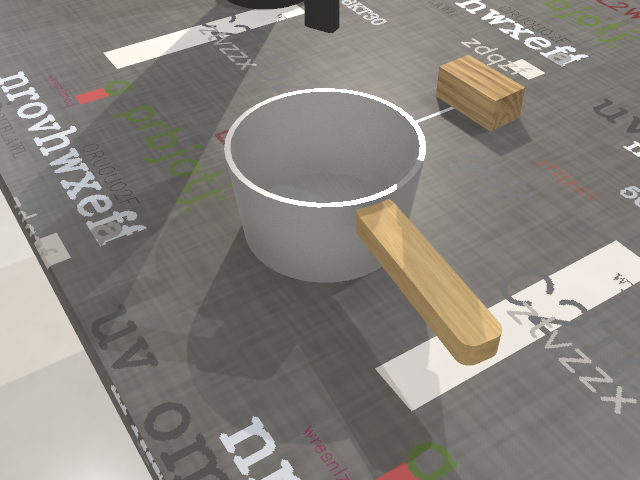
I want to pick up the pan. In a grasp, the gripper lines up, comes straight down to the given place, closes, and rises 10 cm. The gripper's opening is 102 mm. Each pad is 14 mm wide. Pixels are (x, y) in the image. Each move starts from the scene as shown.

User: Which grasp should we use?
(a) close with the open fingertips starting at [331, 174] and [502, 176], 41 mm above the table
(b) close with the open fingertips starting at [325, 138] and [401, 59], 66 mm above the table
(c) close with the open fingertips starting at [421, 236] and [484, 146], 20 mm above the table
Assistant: (a)

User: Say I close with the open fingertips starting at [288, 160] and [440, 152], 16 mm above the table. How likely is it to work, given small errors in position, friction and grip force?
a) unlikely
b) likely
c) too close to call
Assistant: a

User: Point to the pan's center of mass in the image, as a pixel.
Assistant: [330, 199]

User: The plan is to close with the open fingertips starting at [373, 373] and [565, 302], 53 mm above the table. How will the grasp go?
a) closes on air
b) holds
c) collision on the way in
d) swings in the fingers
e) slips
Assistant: d

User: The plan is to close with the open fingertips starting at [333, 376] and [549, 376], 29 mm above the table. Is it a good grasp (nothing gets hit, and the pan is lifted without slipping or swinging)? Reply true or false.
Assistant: false
